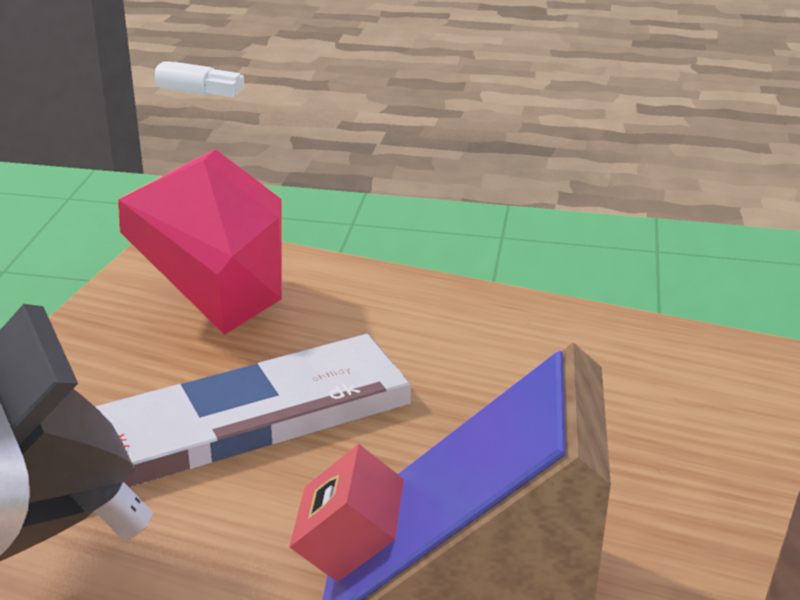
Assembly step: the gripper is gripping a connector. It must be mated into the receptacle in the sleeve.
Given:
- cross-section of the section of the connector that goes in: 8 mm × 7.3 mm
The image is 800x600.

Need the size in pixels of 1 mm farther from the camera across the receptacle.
1.4
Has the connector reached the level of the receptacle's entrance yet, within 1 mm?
No
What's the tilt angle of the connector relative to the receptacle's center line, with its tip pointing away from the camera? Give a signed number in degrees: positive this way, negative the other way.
+2
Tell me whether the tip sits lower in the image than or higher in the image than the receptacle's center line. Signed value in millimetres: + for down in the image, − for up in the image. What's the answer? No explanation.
+32
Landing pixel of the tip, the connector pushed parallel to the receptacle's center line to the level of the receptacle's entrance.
(218, 581)
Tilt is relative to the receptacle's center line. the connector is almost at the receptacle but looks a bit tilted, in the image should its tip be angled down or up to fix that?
its tip should be angled up.
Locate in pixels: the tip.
(140, 526)
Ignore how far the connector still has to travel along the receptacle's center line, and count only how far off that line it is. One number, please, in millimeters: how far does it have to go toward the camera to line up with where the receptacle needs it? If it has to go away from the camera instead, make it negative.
+27 mm
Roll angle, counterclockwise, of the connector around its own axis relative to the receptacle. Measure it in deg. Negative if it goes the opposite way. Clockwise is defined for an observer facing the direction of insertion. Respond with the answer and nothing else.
+5
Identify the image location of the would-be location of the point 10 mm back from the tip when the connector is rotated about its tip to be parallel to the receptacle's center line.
(108, 504)
